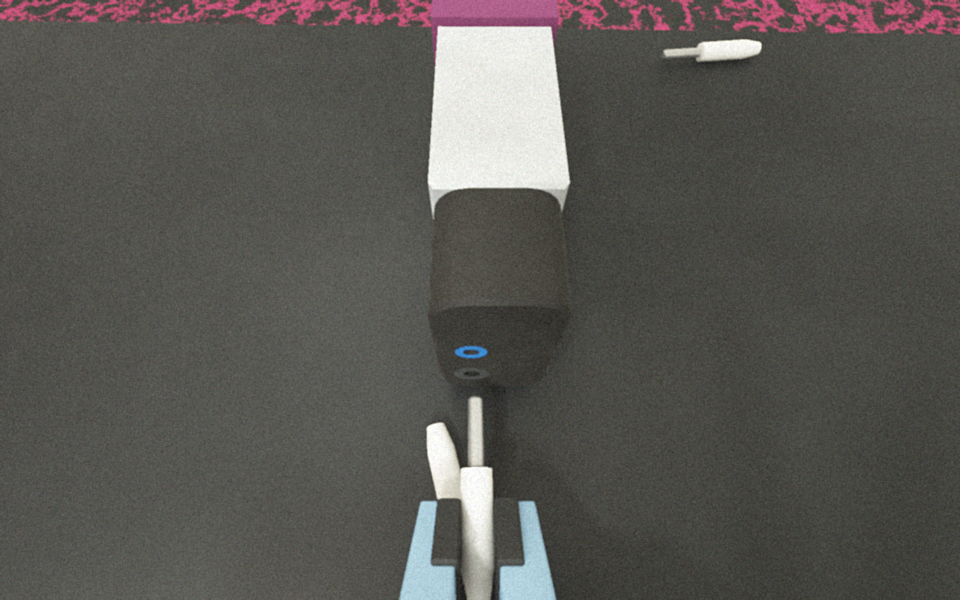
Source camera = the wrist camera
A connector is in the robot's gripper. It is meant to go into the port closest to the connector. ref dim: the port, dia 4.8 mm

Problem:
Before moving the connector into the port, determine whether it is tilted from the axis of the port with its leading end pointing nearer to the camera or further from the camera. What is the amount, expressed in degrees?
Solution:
2° nearer
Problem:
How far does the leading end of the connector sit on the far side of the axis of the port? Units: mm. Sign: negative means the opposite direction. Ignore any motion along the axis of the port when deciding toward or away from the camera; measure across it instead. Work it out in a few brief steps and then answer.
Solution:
Leading end at (475, 397), port at (471, 373)
Gap along the axis ≈ 7.9 mm
Pushed straight in, it lands at (475, 369)
Its miss has a component of 4.3 px nearer to the camera
Scale that way ≈ 1.13 px/mm
Offset = 4.3 / 1.13 = 3.8 mm
Answer: -3.8
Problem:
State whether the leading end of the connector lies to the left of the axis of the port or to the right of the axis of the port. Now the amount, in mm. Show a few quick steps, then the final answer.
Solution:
Leading end at (475, 397), port at (471, 373)
Gap along the axis ≈ 7.9 mm
Pushed straight in, it lands at (475, 369)
Its miss has a component of 3.6 px to the right
Scale that way ≈ 3.57 px/mm
Offset = 3.6 / 3.57 = 1.0 mm
Answer: 1.0 mm right
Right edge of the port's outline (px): (480, 373)
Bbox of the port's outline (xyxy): [463, 371, 480, 376]
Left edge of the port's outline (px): (463, 373)
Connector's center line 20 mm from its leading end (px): (476, 477)
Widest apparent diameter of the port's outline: 17 px
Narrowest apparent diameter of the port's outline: 5 px
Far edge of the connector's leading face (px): (475, 398)
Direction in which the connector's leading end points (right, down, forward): [-0.02, -0.91, 0.41]
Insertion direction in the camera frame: [0.00, -0.89, 0.45]
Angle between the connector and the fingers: 43°
